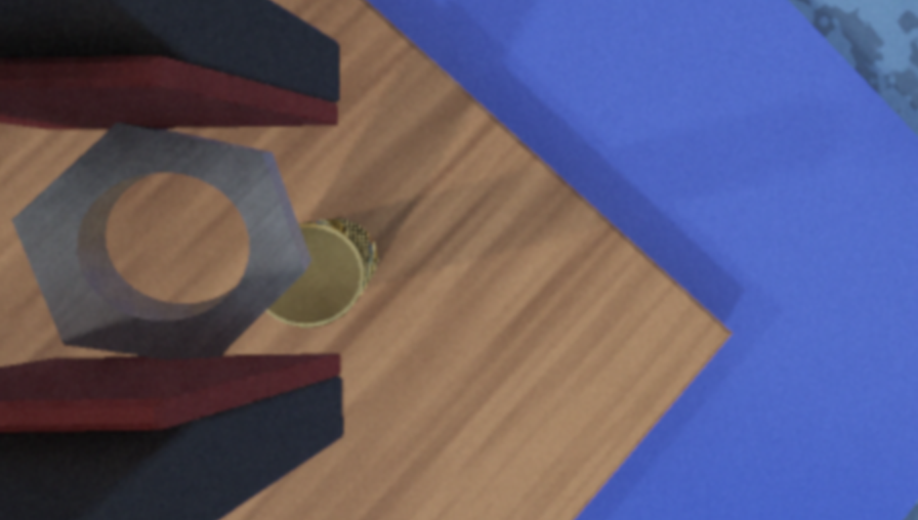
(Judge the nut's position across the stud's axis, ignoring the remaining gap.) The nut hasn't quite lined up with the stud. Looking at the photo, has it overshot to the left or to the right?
It has overshot to the left.
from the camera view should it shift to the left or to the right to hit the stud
to the right
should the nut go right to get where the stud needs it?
yes
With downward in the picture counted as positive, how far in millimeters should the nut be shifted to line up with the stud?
+4.1 mm
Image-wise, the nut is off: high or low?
High
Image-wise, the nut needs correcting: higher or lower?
Lower
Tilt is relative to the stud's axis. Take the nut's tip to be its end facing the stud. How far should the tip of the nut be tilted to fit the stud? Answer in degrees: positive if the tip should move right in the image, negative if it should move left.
+2°
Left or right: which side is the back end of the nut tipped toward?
Right
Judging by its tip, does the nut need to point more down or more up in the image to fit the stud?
down
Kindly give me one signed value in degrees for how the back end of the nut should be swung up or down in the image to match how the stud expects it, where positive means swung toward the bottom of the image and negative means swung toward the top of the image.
-4°
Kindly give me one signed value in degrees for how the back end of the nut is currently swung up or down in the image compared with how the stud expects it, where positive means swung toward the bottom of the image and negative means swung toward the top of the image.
+4°
